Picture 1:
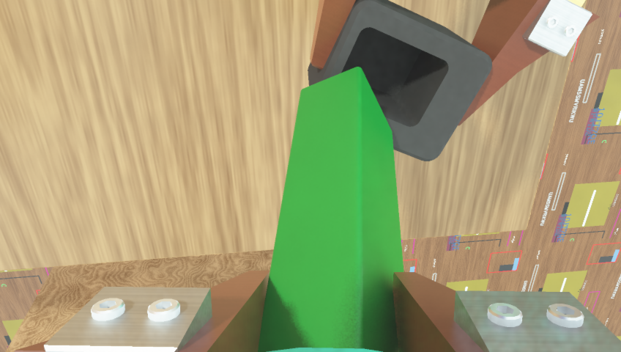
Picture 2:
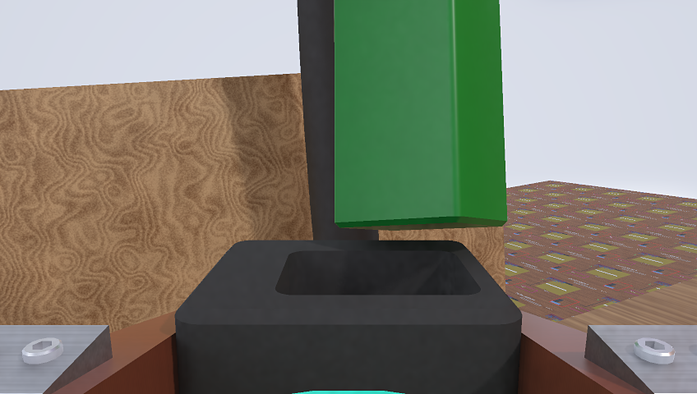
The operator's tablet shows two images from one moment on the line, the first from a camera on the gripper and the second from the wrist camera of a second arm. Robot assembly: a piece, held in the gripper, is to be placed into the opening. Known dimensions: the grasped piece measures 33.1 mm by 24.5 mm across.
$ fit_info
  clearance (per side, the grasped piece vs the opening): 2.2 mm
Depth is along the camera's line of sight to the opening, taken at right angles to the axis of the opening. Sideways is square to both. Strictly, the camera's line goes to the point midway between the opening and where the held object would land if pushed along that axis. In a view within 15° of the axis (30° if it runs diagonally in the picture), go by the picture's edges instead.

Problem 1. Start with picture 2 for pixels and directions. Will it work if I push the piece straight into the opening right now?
No. Swing the piece's back end 15.7° nearer to the camera, pivoting on its tip. Turn it 39.9° anticlockwise, as seen from its back end. Shift the piece 10 mm to the left and 17 mm nearer to the camera. Then push it straight in.
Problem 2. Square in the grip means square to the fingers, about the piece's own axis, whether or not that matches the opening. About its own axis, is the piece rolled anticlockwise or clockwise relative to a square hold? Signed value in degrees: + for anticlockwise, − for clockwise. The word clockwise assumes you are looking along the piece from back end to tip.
25.5
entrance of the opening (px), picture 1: (390, 79)
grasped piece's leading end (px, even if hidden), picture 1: (347, 111)
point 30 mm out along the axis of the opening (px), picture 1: (407, 105)
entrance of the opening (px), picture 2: (374, 269)
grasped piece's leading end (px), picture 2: (419, 227)
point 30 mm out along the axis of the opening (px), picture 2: (376, 120)
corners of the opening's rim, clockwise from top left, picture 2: (290, 250), (453, 250), (485, 295), (272, 295)
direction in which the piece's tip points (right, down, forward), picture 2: [0.00, 0.99, -0.11]
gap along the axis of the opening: 5 mm
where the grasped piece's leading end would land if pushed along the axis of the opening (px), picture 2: (419, 248)
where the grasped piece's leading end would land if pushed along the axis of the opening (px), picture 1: (346, 106)
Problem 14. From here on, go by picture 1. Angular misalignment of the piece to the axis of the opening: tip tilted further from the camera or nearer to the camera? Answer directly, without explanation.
nearer
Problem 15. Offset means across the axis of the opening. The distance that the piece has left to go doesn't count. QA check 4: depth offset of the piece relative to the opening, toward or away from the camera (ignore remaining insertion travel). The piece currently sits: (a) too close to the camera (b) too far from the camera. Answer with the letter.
b
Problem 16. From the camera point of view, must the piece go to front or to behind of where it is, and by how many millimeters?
To front, 2 mm
